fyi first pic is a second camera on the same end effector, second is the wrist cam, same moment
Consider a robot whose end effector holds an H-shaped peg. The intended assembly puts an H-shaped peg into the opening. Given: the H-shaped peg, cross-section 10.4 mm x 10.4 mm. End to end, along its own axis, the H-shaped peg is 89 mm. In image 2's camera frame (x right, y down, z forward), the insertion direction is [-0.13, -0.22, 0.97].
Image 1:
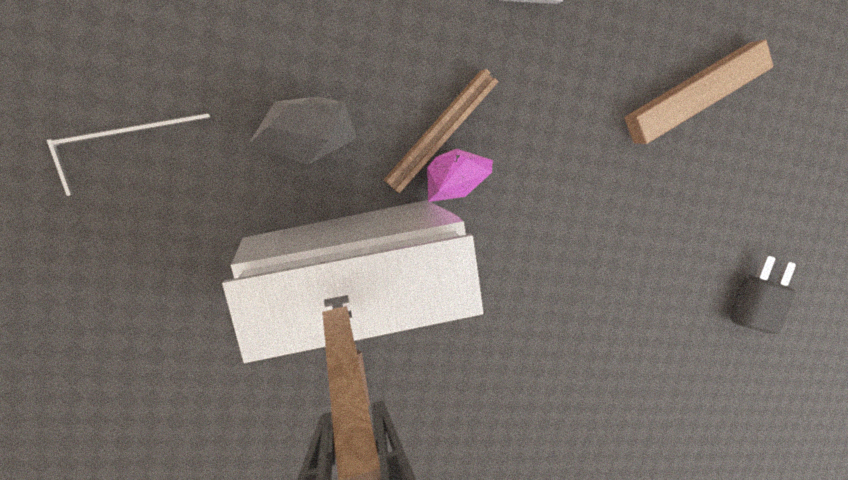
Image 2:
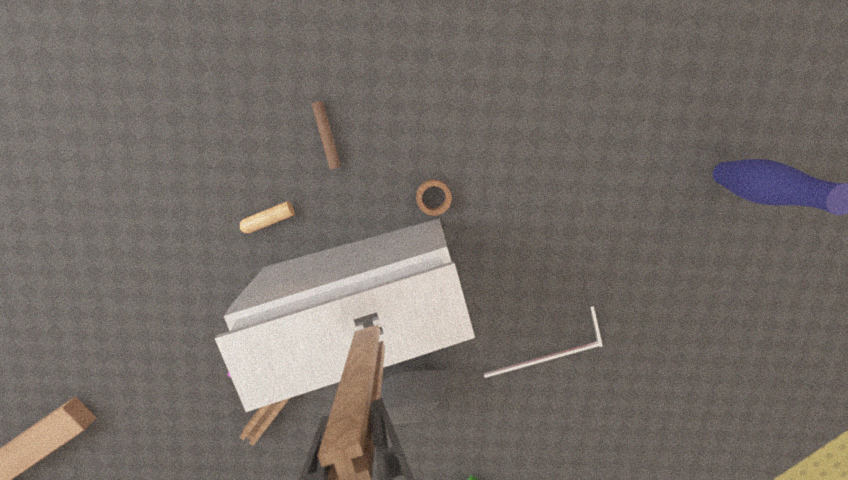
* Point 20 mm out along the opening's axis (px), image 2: (370, 346)
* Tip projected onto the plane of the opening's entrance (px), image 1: (337, 308)
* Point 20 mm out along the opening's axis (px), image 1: (336, 327)
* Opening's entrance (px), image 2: (368, 326)
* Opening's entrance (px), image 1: (337, 308)
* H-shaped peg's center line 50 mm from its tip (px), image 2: (359, 393)
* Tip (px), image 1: (336, 319)
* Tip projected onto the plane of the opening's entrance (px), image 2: (368, 327)
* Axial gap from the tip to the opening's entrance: 12.7 mm
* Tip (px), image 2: (370, 339)

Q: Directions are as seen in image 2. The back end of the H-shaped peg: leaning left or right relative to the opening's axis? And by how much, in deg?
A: Left, 6°

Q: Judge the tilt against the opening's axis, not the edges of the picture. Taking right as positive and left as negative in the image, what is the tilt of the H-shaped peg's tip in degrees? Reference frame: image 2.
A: 6°
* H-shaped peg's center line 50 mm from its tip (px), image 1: (348, 393)

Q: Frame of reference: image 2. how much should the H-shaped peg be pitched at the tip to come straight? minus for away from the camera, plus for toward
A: +5°

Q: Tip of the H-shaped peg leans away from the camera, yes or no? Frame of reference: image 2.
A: Yes
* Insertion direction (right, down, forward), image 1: [-0.13, -0.22, 0.97]

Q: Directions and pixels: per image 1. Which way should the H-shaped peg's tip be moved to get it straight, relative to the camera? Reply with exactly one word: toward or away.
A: away

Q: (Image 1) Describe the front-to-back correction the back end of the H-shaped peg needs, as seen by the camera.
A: Leaning toward the camera
